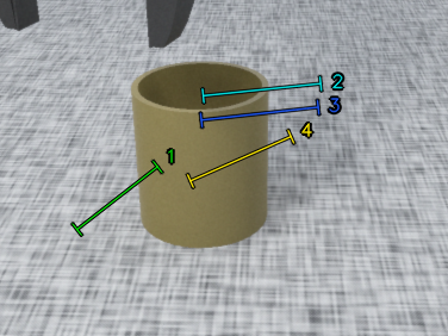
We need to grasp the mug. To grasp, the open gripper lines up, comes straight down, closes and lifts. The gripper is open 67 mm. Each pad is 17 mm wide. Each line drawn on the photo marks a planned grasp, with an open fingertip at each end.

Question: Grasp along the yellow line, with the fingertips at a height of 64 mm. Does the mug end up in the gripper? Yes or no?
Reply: No
